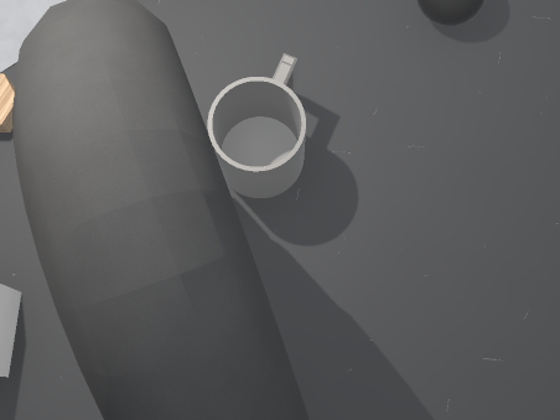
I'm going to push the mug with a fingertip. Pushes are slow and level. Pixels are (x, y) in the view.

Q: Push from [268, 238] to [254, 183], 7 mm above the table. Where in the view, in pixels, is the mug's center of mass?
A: [262, 136]

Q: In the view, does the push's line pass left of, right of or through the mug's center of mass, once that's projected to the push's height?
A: Left of it

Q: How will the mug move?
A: It slides, and turns clockwise by about 5° (seen from above).
